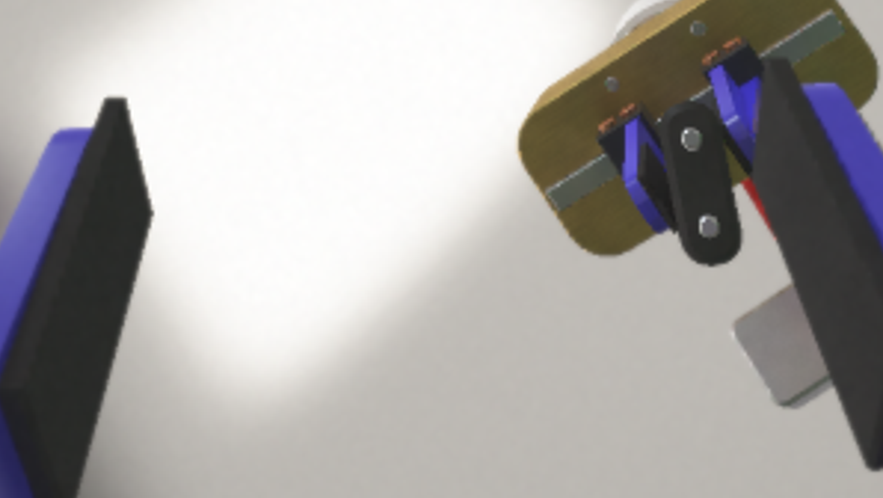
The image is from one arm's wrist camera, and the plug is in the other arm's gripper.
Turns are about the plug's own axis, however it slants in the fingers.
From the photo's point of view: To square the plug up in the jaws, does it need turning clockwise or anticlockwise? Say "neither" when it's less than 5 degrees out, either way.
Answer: Anticlockwise
